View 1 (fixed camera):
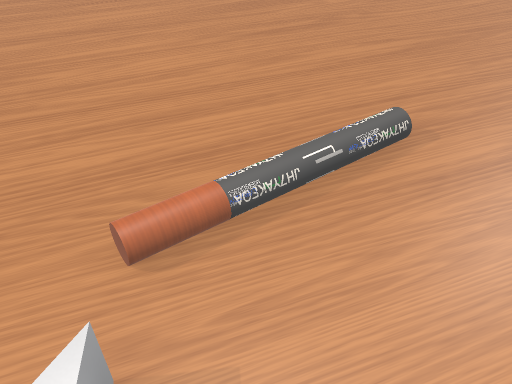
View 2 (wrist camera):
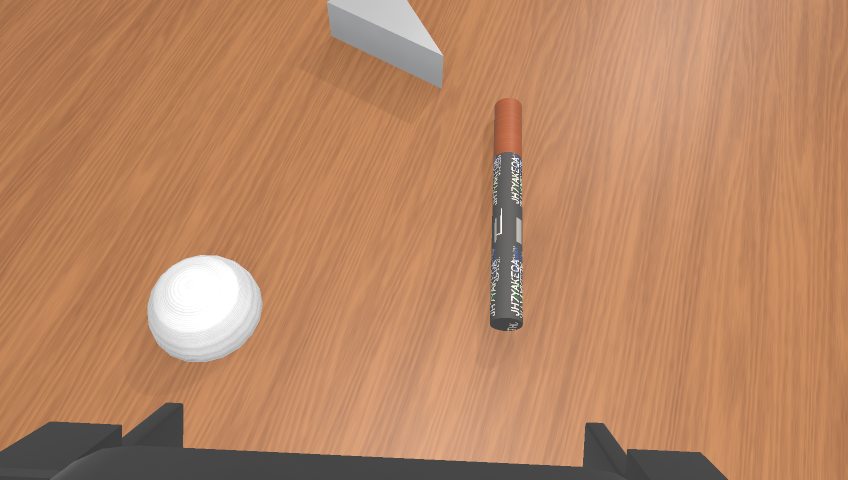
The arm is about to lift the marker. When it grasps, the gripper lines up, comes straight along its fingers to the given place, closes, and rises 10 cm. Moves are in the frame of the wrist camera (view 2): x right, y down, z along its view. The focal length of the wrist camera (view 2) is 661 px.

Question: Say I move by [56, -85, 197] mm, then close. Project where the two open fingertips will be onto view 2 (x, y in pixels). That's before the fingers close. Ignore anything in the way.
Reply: [415, 174] and [599, 182]

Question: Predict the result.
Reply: It's held firmly, and lifts cleanly.
